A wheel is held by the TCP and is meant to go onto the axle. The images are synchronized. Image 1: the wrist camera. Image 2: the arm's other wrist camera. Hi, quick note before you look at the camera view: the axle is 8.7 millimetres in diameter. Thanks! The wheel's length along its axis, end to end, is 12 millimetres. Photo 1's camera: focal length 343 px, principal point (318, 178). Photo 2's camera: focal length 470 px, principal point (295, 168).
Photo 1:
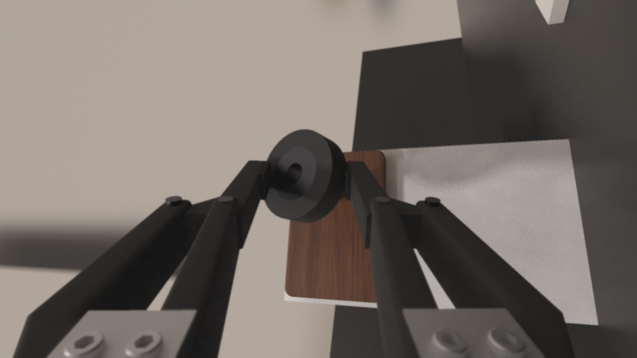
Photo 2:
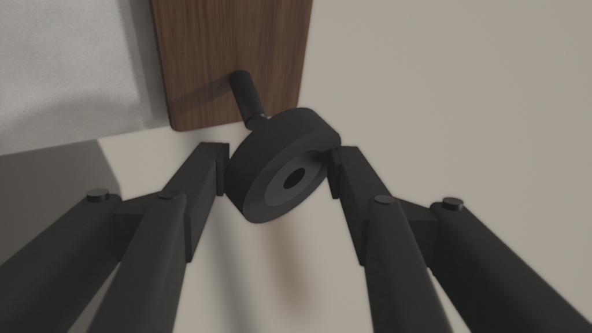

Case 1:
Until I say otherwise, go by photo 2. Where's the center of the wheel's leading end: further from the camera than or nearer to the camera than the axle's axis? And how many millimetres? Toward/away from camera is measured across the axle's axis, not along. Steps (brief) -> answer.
Photo 2: leading end at (272, 155), axle at (257, 123)
Photo 1: leading end at (311, 179), axle at (322, 183)
Let g be the gap along the axis, d the offset away from photo 2's camera, and s the offset to the right in photo 2
s ≈ 1.0 mm
In photo 2 it looks 11.2 mm out along the axis: 0.76 g + 0.64 d = 11.2
In photo 1 it looks 2.3 mm across the axis (down is positive): -0.52 d + 0.85 s = 2.3
Solving: g = 17.1 mm, d = -2.8 mm
Answer: 2.8 mm nearer
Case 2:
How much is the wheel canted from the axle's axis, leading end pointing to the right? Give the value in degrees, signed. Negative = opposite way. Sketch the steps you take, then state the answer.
Leading end at (272, 155)
10 mm back along its center line: (291, 175)
If it were straight, that would be at (281, 179)
The difference has a component of 10.5 px to the right
At about 3.17 px/mm, that's 10.5 / 3.17 = 3.3 mm
Its tail end leans asin(3.3 / 10) = 19° that way, so its leading end points to the left
Answer: -19
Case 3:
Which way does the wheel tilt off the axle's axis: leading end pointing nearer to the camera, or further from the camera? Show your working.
Leading end at (272, 155)
10 mm back along its center line: (291, 175)
If it were straight, that would be at (281, 179)
The difference has a component of 1.6 px further from the camera
At about 1.71 px/mm, that's 1.6 / 1.71 = 0.9 mm
Its tail end leans asin(0.9 / 10) = 5° that way, so its leading end points nearer to the camera
Answer: nearer
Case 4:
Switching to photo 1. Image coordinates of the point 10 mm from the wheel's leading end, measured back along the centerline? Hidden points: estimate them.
(296, 174)
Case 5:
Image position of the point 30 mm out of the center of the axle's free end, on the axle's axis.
(302, 164)
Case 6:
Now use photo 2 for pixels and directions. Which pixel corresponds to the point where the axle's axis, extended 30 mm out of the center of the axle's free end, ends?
(283, 191)
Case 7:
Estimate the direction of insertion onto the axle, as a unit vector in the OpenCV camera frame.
[-0.32, -0.77, 0.55]
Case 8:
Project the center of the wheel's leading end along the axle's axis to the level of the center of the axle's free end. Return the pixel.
(257, 117)
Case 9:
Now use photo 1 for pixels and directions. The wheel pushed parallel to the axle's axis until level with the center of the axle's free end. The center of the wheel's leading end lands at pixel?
(321, 189)
